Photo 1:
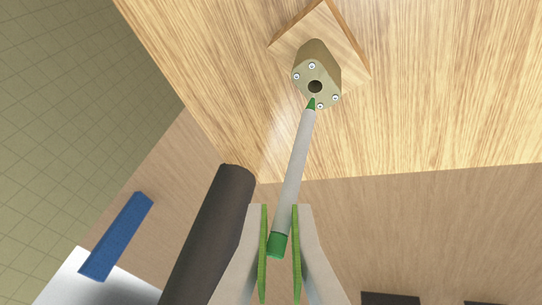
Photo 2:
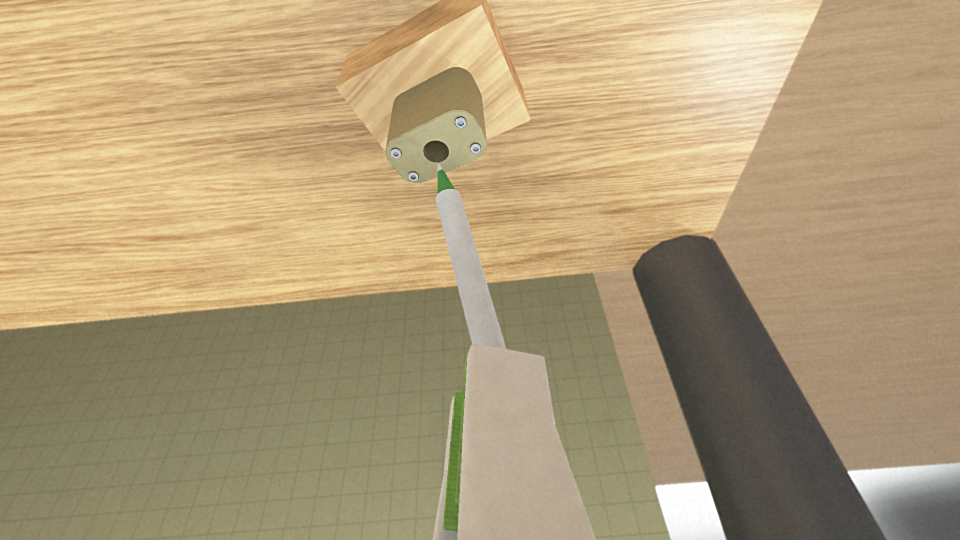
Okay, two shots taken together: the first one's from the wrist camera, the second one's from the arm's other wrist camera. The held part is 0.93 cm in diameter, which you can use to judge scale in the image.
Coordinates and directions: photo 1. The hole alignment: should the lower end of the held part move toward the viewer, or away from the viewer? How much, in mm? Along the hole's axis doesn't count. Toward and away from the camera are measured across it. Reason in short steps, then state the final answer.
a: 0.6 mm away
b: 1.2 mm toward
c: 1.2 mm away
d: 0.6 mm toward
Photo 1: leading end at [314, 94], hole at [315, 86]
Photo 2: leading end at [438, 164], hole at [436, 151]
Let g be the gap along the axis, d the offset away from photo 1's camera, and s the offset to the right in photo 1
s ≈ 0.0 mm
In photo 1 it looks 5.1 mm out along the axis: 0.5 g + 0.87 d = 5.1
In photo 2 it looks 1.2 mm across the axis (right is positive): 0.99 d + 0.15 s = 1.2
Solving: g = 8.1 mm, d = 1.2 mm
Answer: b
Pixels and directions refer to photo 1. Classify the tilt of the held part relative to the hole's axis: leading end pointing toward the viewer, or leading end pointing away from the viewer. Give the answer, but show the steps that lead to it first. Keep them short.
If it were straight, the held part would be seen about 31° from end-on
It's seen about 44° from end-on
Its tail end leans 44 - 31 = 13° away from the viewer, so its leading end points toward the viewer
Answer: Toward
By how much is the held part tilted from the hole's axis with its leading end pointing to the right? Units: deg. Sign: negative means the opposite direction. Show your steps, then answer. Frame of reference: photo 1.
Leading end at [314, 94]
50 mm back along its center line: [299, 154]
If it were straight, that would be at [307, 143]
The difference has a component of 7.2 px to the left
At about 1.78 px/mm, that's 7.2 / 1.78 = 4.0 mm
Its tail end leans asin(4.0 / 50) = 5° that way, so its leading end points to the right
Answer: 5
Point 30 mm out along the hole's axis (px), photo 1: [311, 111]
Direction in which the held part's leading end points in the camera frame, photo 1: [0.27, -0.83, 0.49]
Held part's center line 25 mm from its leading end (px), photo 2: [451, 212]
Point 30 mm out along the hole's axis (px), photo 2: [434, 200]
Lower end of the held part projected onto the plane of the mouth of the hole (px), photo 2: [439, 152]
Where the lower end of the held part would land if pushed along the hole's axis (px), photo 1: [314, 88]
